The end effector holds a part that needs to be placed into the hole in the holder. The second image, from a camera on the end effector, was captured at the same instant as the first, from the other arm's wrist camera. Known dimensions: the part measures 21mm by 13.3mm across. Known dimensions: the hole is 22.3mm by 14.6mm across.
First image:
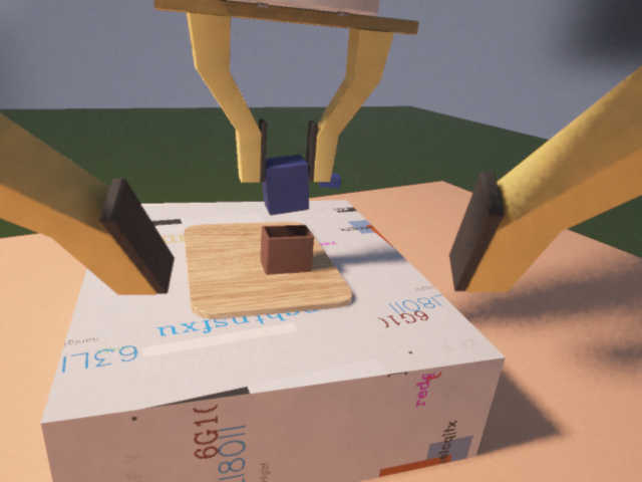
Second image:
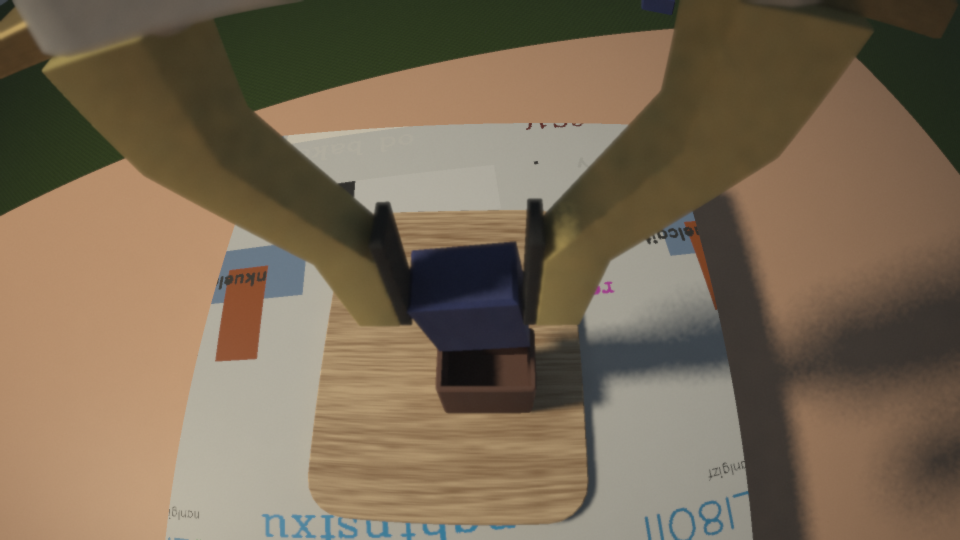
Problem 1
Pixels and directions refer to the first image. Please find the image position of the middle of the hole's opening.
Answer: (287, 231)
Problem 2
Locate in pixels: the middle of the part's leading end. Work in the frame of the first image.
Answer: (286, 208)
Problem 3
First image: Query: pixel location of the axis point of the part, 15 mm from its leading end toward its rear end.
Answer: (285, 181)
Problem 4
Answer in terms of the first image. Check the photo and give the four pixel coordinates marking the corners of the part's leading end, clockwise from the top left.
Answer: (266, 206), (301, 201), (307, 210), (270, 215)
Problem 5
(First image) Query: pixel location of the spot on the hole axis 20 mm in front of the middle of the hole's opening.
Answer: (289, 194)
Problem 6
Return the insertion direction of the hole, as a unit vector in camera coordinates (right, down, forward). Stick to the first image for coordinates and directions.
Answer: [-0.08, 0.91, 0.40]
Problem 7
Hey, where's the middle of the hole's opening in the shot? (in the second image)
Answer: (485, 358)
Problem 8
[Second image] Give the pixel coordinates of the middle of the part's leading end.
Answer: (484, 323)
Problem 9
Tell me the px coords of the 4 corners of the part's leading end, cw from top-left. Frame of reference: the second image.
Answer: (445, 303), (524, 298), (525, 344), (444, 348)
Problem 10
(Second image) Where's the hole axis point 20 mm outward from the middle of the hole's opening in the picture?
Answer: (483, 324)
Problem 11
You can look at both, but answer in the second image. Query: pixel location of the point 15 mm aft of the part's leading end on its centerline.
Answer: (472, 298)
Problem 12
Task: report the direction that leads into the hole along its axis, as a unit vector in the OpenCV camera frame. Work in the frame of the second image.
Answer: [0.04, 0.52, 0.85]
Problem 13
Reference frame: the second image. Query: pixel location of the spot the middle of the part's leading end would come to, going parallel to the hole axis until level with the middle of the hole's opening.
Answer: (486, 342)
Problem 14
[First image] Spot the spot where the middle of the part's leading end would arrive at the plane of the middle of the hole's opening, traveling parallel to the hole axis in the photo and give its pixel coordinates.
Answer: (285, 227)
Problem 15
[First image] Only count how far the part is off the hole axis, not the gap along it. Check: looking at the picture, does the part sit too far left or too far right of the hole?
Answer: Too far left
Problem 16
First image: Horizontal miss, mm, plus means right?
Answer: -1.2 mm
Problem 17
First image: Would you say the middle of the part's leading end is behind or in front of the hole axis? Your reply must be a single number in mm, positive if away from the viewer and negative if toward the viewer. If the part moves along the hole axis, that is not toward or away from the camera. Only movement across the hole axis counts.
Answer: 4.4
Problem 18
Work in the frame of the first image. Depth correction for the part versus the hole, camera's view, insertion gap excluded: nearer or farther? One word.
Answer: nearer
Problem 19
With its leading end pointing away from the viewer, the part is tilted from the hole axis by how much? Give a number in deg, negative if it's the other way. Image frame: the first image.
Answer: 6
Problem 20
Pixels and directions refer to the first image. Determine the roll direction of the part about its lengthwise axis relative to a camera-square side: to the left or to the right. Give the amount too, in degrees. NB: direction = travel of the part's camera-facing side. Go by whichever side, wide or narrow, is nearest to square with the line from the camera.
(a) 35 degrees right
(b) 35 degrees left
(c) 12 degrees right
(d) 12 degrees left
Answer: c
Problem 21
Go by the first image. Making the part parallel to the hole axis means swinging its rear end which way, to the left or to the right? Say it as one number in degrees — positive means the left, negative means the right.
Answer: -6
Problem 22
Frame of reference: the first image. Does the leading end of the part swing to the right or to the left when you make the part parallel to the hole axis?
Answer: Left
